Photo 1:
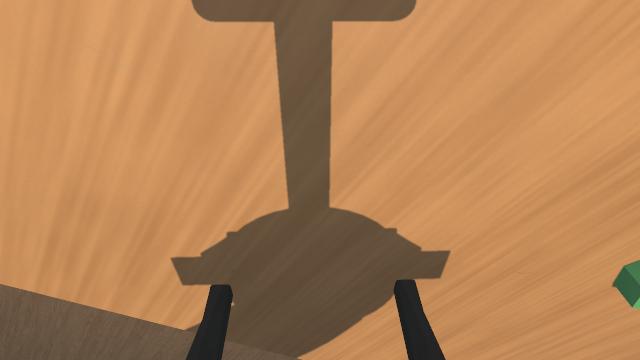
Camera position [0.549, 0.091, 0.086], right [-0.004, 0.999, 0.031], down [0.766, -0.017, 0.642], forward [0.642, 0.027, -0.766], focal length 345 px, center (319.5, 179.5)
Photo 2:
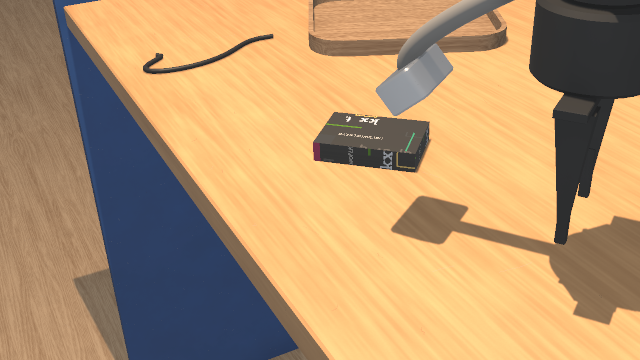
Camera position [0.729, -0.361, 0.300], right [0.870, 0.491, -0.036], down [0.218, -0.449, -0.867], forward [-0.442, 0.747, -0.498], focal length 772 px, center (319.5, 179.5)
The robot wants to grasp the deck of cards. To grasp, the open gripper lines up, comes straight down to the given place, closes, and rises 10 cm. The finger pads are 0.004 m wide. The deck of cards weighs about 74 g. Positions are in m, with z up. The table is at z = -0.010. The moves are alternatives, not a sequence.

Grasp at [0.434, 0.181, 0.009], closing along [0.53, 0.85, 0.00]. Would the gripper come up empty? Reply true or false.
true

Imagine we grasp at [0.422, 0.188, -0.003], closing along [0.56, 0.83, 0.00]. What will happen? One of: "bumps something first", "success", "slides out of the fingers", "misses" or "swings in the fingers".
slides out of the fingers
